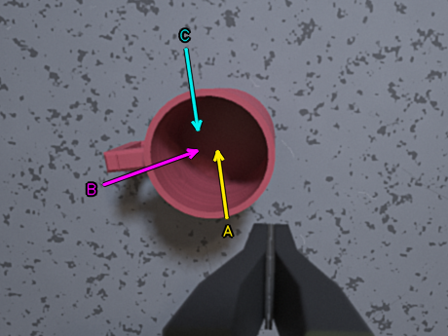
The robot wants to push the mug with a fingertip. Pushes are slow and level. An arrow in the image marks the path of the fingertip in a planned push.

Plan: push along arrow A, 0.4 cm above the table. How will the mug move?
It slides along with almost no turn.
